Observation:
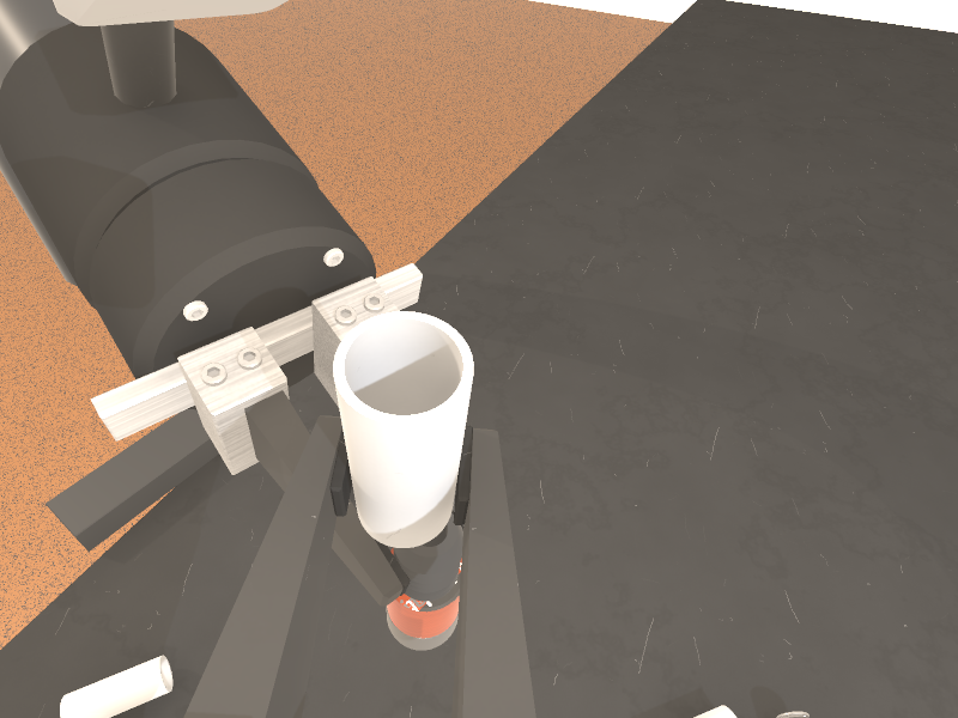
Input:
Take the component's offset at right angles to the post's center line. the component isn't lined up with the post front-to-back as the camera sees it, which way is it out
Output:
back, away from the camera
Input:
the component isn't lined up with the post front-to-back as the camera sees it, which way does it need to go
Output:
forward, toward the camera
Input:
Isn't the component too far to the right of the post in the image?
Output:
No
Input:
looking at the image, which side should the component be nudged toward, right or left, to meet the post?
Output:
right
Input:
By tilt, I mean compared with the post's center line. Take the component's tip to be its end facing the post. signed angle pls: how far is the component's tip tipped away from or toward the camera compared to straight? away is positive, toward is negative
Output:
+4°
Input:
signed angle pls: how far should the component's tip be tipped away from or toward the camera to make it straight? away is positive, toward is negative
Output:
-4°
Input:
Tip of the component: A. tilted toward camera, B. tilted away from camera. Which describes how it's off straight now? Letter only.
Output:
B
